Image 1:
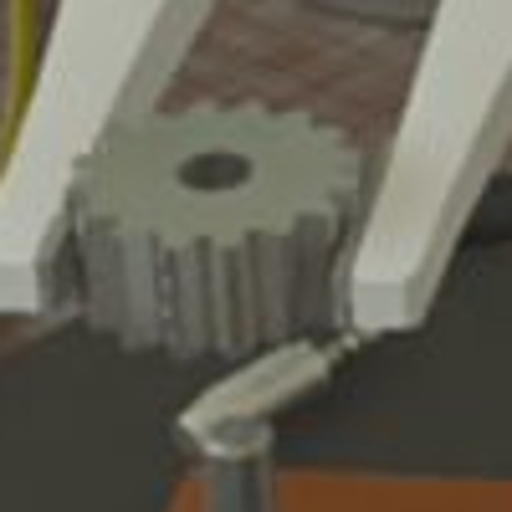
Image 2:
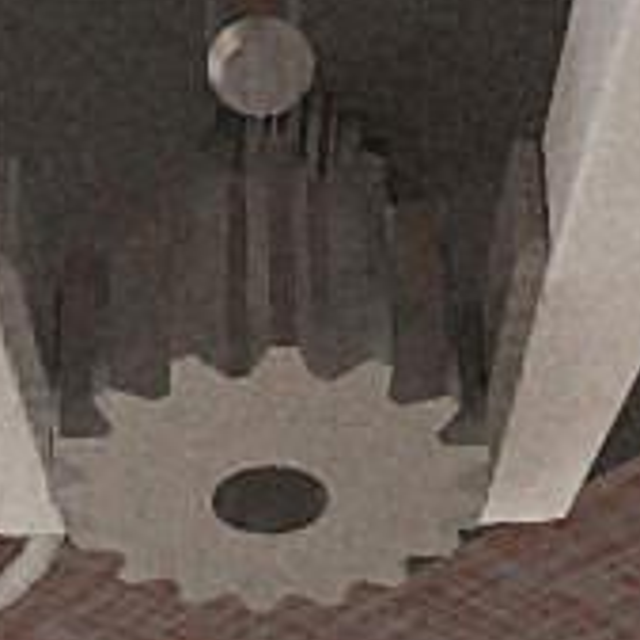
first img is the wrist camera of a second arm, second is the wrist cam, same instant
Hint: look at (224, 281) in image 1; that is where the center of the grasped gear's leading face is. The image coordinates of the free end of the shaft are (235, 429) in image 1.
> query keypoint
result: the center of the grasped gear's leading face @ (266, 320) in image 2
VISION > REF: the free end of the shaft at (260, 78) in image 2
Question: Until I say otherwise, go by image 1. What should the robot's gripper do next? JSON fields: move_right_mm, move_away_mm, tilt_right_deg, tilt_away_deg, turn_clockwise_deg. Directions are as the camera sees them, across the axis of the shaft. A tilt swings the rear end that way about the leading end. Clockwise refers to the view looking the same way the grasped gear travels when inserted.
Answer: {"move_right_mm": -0.1, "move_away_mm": 0.0, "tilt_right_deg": 0, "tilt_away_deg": 0, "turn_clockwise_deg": 0}
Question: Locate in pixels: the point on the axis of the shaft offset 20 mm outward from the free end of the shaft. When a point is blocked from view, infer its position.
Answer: (224, 288)
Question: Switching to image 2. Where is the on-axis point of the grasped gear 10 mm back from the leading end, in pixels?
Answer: (269, 442)
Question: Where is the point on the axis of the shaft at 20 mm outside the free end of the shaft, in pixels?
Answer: (265, 307)
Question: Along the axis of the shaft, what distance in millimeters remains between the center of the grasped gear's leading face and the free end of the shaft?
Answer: 21.0 mm
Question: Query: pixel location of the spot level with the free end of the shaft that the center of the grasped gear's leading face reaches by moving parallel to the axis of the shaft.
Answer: (261, 78)
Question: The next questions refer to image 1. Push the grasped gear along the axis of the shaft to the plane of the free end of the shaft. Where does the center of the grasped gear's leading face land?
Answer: (236, 429)
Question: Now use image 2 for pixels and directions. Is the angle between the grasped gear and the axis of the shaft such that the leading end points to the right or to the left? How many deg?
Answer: 0°
